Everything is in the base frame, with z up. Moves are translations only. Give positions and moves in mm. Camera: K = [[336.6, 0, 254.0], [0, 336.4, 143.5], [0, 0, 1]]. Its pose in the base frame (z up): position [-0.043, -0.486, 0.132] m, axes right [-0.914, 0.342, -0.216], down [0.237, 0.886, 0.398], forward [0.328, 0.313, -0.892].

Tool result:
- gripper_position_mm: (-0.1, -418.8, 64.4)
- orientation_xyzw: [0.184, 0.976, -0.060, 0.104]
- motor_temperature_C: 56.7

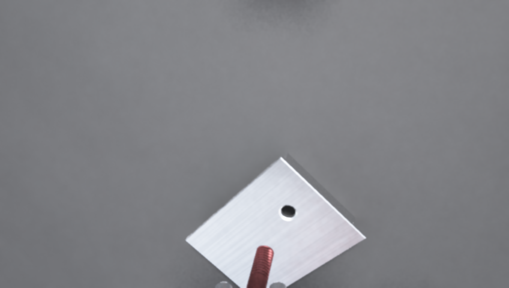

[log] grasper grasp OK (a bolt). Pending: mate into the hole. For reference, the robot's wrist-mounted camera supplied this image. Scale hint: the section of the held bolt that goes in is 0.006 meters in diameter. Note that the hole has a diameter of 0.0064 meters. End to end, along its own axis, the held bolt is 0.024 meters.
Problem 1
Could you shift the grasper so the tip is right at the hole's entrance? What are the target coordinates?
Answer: (-0.7, -410.4, 31.0)
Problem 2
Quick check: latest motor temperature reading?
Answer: 56.7 C
